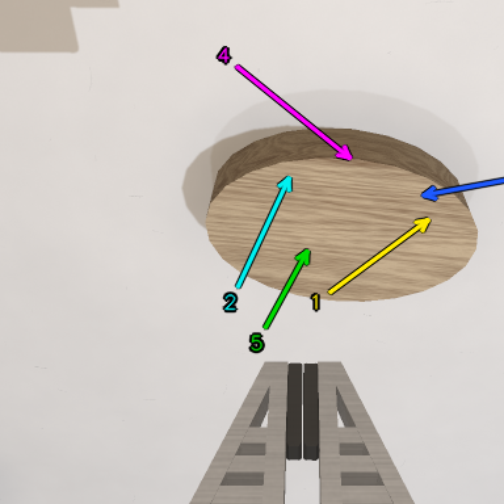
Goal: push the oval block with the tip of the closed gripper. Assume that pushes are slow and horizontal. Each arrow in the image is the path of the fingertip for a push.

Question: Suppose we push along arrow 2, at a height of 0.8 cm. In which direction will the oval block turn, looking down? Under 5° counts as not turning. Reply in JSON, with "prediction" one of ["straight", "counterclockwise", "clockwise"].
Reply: {"prediction": "clockwise"}
